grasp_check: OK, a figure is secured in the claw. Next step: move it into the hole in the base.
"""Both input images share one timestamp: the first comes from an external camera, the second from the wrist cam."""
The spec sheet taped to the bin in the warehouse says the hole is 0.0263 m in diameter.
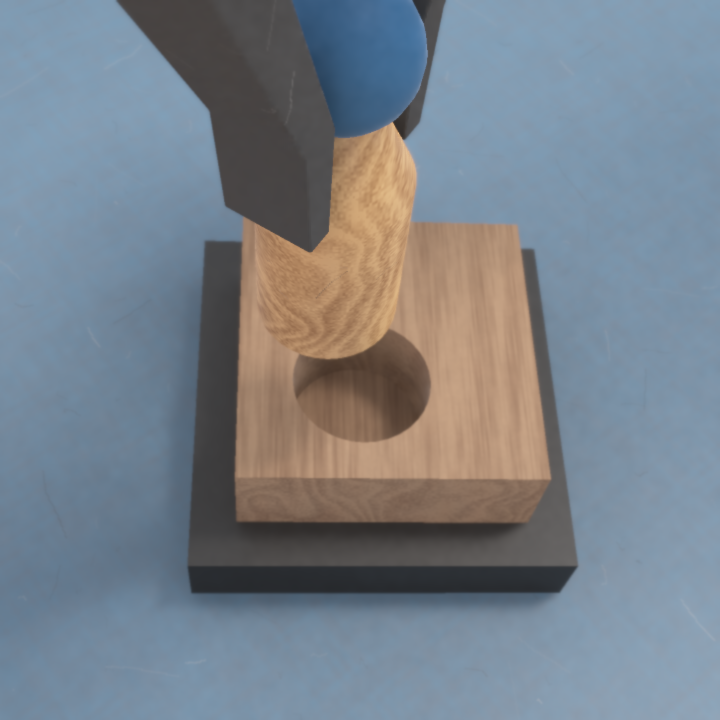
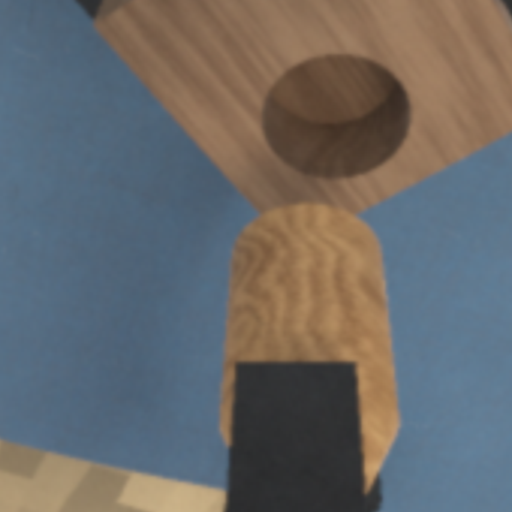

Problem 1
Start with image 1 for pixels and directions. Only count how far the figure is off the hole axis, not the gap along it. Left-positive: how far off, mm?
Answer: 8.0 mm

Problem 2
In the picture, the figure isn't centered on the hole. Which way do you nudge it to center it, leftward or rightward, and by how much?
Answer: Rightward, 8.0 mm

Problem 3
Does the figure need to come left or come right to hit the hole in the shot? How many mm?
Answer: Right, 8.0 mm

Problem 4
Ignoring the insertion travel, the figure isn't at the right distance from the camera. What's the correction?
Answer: Move it farther from the camera.

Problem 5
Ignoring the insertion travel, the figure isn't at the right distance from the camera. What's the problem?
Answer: It's too close to the camera.

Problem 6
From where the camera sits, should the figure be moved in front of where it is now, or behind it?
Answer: behind
